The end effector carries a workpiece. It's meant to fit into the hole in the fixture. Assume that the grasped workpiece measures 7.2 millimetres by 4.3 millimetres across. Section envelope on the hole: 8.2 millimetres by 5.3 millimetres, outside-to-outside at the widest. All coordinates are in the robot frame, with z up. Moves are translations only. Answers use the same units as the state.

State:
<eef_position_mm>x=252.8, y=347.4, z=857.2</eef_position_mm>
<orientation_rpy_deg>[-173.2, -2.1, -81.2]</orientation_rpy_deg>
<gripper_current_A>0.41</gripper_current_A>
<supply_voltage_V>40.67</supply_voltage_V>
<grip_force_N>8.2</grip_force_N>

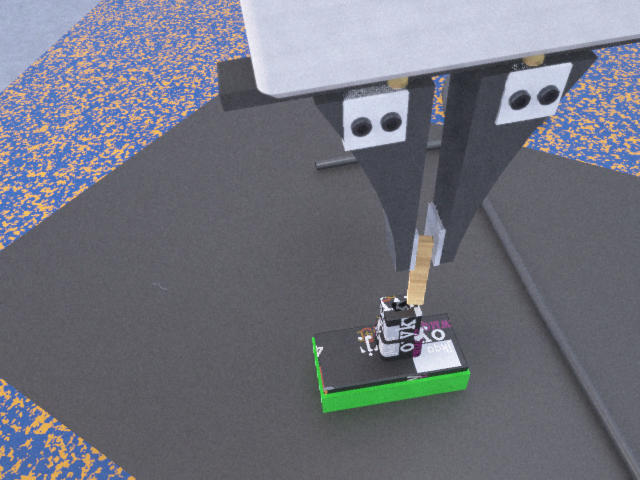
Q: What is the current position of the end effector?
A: x=252.8, y=347.4, z=857.2
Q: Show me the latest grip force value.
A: 8.2 N
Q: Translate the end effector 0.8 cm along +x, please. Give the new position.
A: x=260.8, y=347.4, z=857.2
